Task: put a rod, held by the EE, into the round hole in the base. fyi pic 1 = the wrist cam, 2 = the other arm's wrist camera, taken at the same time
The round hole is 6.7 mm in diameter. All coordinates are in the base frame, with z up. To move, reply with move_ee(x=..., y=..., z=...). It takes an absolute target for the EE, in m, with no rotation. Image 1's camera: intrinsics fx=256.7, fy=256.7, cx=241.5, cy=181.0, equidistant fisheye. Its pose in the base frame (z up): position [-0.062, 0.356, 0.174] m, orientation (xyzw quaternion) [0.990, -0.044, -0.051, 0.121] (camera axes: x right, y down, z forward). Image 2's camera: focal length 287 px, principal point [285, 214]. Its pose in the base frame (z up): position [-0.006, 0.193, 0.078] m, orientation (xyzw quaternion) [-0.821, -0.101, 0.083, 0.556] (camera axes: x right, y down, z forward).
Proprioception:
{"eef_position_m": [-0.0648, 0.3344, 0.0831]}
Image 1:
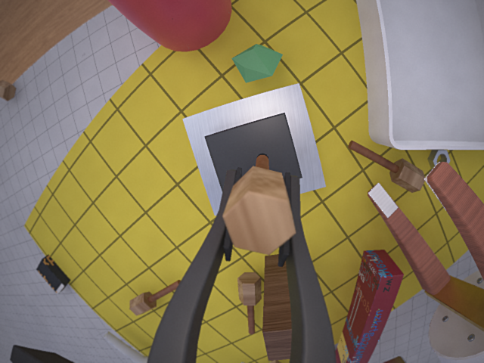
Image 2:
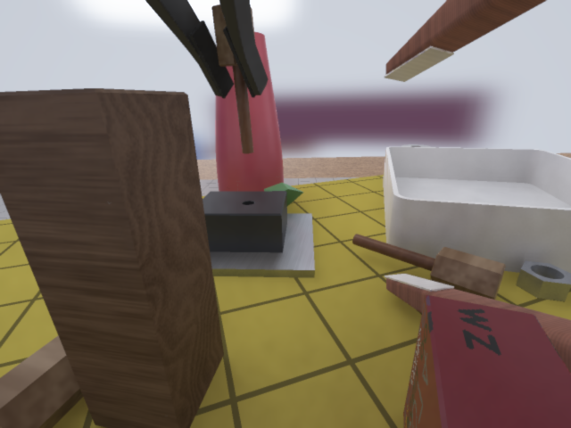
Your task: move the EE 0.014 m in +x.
move_ee(x=-0.0508, y=0.3344, z=0.0831)
